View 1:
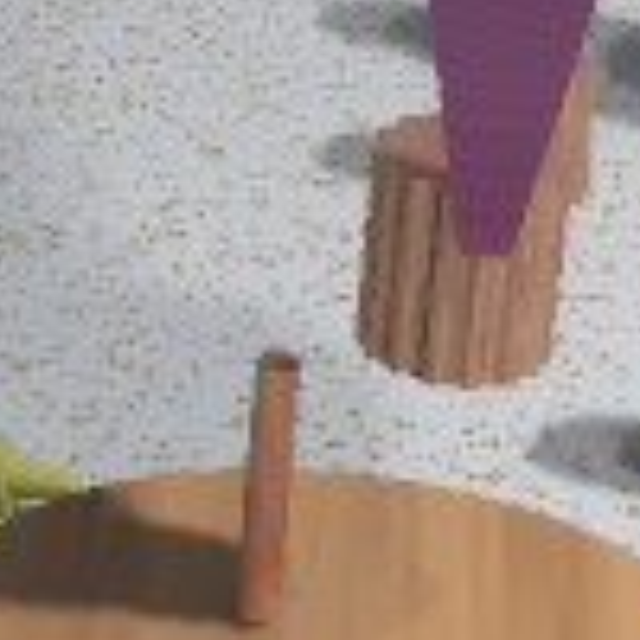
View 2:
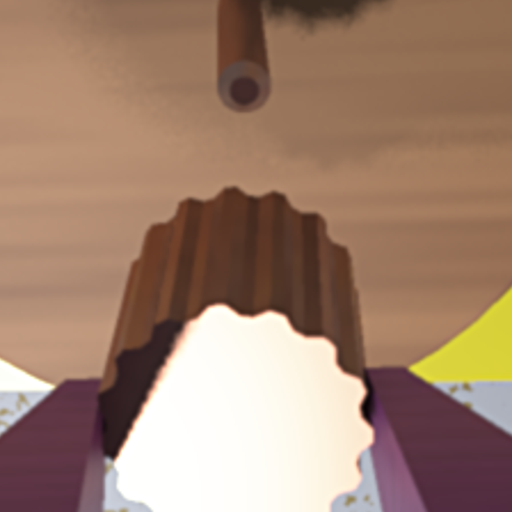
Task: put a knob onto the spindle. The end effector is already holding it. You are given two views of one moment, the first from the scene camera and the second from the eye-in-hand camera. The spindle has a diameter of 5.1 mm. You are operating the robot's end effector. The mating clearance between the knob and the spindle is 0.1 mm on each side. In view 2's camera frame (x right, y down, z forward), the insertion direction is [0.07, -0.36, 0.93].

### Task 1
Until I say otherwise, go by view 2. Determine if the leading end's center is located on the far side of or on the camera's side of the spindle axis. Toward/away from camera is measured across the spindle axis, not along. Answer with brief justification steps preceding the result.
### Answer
View 2: leading end at (242,291), spindle at (244,90)
View 1: leading end at (452,344), spindle at (279,353)
Let g be the gap along the axis, d the offset away from view 2's camera, and s the offset to the right in view 2
s ≈ -1.0 mm
In view 2 it looks 19.0 mm out along the axis: 0.31 g + 0.95 d + 0.01 s = 19.0
In view 1 it looks 2.7 mm out along the axis: 0.92 g + 0.4 s = 2.7
Solving: g = 3.4 mm, d = 18.9 mm
Final answer: far side
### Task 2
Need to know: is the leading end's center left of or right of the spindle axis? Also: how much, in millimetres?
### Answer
1.0 mm left
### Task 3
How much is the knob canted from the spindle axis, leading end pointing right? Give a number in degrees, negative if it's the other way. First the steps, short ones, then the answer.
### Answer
Leading end at (242,291)
20 mm back along its center line: (233,407)
If it were straight, that would be at (246,404)
The difference has a component of 12.5 px left
At about 12.44 px/mm, that's 12.5 / 12.44 = 1.0 mm
Its tail end leans asin(1.0 / 20) = 3° that way, so its leading end points right
Final answer: 3
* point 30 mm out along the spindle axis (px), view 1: (301,98)
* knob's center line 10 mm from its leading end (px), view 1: (462,261)
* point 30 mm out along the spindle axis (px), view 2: (251,222)
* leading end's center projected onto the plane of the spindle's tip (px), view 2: (241,276)
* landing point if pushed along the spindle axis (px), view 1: (450,372)
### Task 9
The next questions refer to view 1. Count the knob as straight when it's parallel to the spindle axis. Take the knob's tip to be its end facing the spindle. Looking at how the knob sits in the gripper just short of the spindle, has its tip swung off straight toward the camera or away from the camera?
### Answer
Its tip has swung 3° away from the camera.
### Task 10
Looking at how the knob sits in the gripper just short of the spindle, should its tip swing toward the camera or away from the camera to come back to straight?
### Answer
Its tip should swing 3° toward the camera.
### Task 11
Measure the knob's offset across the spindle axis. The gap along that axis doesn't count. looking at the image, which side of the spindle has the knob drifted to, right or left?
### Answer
right
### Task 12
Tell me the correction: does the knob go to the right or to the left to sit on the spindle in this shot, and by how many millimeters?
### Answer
To the left, 18.9 millimeters
